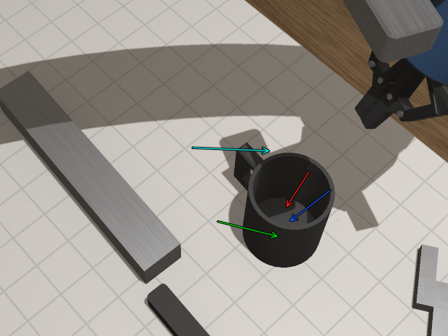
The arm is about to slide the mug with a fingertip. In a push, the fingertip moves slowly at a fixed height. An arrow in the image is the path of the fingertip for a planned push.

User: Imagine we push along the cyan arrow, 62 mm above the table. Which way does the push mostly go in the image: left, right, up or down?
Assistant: right

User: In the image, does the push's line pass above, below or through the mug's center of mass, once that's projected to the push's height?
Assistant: Above it

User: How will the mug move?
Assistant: It slides, and turns clockwise by about 35° (seen from above).
